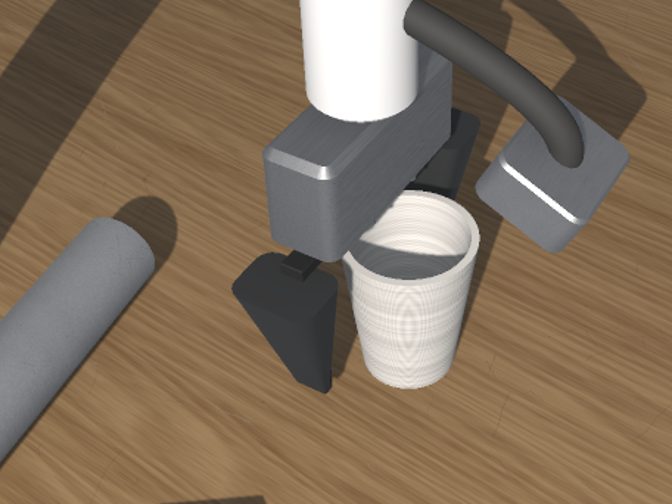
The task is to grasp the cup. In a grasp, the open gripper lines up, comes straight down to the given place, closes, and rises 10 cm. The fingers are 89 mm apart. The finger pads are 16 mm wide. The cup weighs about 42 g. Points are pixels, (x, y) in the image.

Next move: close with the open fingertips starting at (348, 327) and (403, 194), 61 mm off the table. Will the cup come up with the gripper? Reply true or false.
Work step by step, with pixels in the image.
Way in: clear.
The fingers overlap it by 16 mm from their tips.
Width at the pads: 59 mm
Once gripped, the pads press on it about 10° from head-on.
Weight: about 42 g
Center of mass: (408, 300), 15 mm horizontally from the middle of where it's gripped
The pads can hold that.
Answer: true
